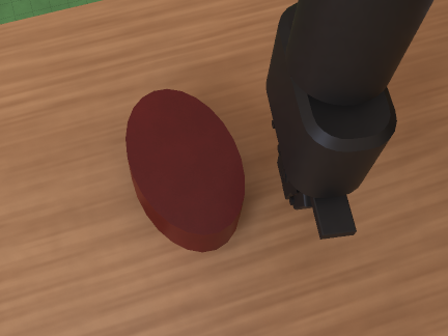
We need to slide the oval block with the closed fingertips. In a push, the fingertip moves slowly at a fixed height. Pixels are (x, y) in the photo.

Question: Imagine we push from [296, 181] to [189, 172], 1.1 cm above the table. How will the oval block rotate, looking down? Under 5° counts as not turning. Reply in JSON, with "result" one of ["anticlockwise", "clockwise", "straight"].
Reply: {"result": "straight"}
